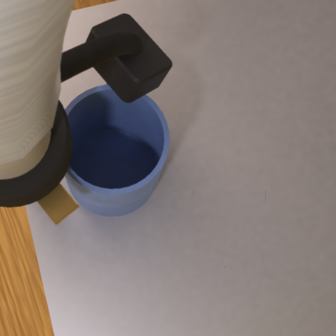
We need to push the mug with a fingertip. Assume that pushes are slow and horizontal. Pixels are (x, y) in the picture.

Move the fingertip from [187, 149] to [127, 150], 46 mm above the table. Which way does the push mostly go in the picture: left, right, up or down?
left

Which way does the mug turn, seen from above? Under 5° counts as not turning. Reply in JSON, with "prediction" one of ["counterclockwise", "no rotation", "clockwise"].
{"prediction": "no rotation"}
